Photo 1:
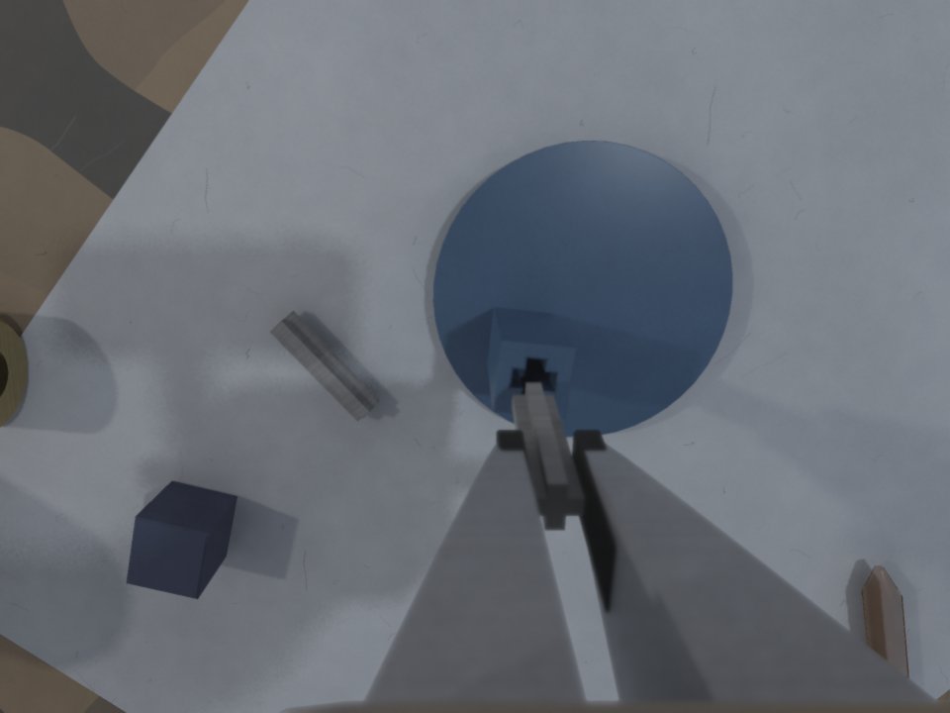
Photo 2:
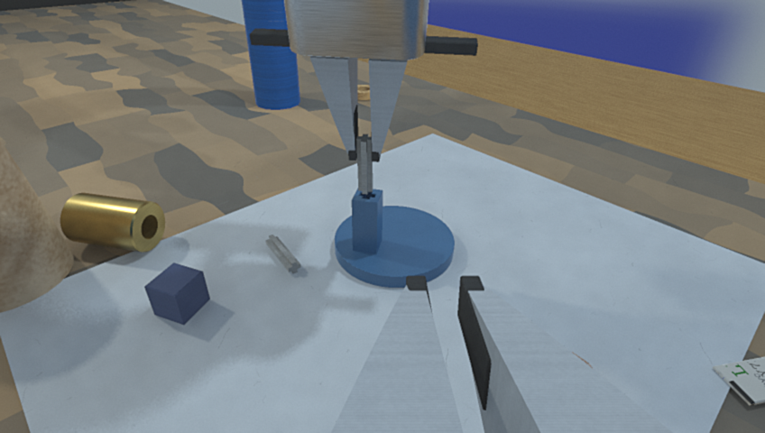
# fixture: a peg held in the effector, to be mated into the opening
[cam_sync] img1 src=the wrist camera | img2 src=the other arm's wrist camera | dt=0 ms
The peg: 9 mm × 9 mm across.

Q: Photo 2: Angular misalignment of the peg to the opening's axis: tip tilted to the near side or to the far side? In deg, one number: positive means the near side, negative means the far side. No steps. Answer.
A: -7
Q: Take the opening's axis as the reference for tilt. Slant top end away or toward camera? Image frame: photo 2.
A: away
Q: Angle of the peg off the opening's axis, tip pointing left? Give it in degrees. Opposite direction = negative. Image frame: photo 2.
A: -1
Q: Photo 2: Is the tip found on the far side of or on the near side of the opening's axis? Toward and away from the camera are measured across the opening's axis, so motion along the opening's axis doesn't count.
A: near side
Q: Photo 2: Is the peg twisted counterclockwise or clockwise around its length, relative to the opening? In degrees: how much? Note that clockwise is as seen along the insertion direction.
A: 6° counterclockwise
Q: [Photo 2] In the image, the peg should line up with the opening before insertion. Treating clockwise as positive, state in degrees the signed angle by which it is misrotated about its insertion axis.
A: -6°
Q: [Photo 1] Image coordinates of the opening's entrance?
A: (534, 381)
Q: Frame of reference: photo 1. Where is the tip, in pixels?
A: (532, 401)
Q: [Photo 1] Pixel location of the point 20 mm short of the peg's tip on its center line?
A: (543, 448)
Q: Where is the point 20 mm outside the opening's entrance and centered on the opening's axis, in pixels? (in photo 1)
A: (545, 411)
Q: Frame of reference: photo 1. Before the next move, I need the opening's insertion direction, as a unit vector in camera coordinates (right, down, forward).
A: [0.00, -0.25, 0.97]
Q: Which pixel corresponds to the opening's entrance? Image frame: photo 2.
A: (367, 194)
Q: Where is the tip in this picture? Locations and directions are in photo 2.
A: (365, 189)
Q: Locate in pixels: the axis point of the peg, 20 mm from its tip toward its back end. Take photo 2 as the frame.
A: (365, 163)
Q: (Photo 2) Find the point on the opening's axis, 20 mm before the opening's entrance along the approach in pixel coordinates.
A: (367, 167)
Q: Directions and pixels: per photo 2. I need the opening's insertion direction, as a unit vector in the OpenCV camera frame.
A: [-0.02, 0.84, 0.55]
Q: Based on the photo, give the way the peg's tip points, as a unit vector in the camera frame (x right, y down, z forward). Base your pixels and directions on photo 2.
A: [-0.01, 0.76, 0.65]
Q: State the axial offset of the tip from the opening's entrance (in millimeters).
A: 5.2
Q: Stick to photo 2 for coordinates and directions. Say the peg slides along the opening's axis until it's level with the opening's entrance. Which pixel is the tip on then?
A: (365, 196)
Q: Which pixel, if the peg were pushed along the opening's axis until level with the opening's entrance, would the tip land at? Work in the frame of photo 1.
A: (530, 393)
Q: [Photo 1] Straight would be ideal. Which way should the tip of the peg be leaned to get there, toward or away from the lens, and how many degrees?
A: Away from the lens, 7°
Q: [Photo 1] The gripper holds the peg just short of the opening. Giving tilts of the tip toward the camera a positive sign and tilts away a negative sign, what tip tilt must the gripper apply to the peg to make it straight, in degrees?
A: -7°
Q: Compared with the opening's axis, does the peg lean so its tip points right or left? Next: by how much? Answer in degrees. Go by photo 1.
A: 2° right
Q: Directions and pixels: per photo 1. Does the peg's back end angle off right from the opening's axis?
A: no
